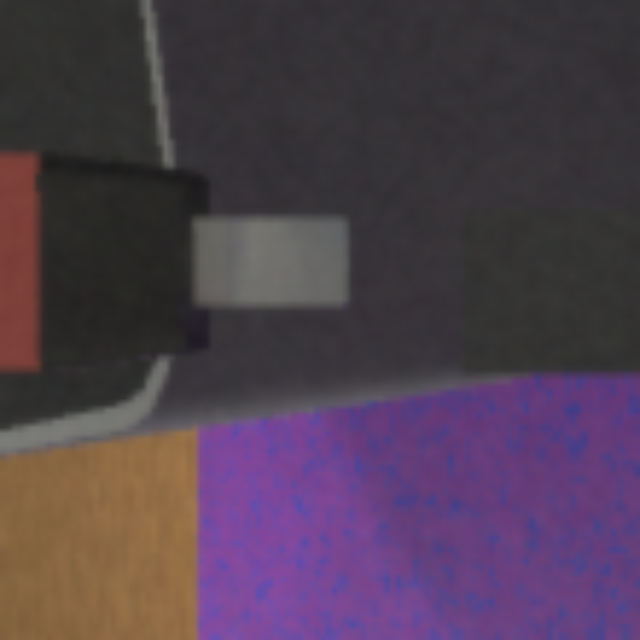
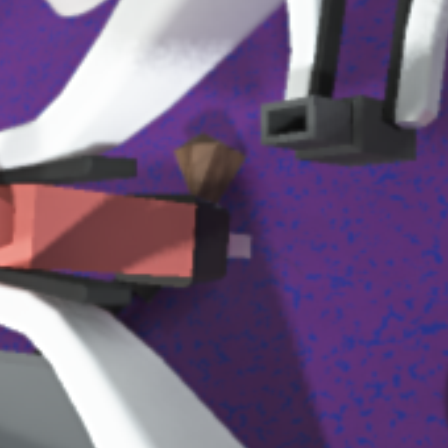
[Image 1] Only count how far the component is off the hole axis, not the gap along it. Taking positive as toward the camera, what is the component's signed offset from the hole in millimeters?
-23.4 mm

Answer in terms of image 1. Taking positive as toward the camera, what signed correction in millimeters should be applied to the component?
+23.4 mm

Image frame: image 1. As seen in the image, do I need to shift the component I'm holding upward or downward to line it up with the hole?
downward

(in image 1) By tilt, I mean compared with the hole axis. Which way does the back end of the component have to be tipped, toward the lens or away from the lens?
Away from the lens

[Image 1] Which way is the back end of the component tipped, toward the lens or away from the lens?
Toward the lens
